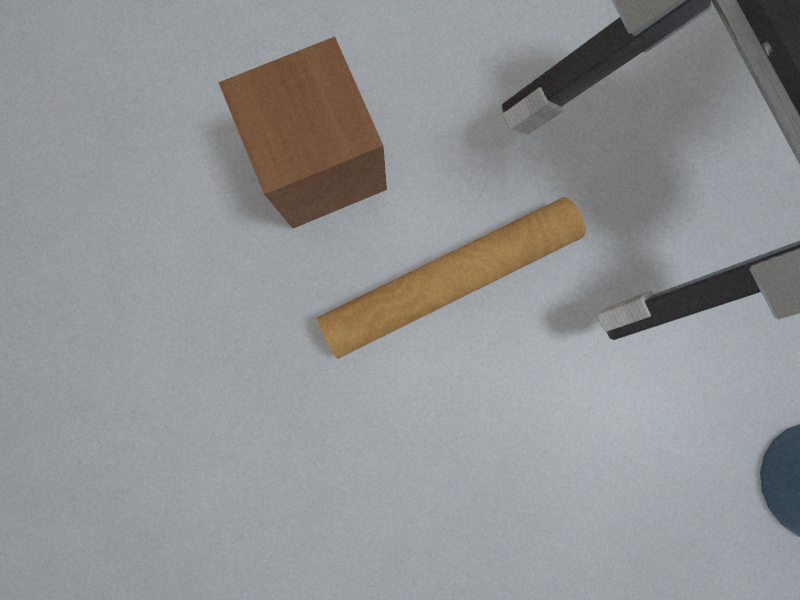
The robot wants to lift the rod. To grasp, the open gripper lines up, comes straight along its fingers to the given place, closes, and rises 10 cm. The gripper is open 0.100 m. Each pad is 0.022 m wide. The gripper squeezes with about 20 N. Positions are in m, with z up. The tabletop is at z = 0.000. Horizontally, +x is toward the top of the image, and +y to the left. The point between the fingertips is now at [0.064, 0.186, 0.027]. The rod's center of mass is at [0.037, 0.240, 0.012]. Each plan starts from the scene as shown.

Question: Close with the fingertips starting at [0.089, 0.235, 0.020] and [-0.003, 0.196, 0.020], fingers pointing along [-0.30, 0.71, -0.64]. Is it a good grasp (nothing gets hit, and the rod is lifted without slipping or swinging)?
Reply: Yes

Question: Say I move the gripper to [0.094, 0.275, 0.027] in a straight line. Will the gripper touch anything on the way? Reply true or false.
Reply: true

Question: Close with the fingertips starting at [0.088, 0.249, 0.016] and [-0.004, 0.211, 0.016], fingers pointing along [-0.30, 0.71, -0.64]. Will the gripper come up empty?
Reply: No.

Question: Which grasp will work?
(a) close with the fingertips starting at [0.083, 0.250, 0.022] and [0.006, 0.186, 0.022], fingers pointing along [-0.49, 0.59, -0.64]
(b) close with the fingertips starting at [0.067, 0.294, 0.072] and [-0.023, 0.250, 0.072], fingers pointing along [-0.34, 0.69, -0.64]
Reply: (a)

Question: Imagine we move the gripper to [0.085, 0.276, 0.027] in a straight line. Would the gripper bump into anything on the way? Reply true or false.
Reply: true

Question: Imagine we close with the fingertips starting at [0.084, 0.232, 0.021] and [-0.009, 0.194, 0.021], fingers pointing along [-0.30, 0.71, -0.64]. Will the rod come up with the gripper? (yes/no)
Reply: yes

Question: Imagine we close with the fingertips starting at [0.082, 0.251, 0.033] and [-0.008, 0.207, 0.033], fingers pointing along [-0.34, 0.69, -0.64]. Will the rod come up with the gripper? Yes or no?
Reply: No

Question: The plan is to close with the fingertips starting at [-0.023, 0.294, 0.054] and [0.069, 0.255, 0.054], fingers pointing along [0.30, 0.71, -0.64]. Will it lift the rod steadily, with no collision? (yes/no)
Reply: no

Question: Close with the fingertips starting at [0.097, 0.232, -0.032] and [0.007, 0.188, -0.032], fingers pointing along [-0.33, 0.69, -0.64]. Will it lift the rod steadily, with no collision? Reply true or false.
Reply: false
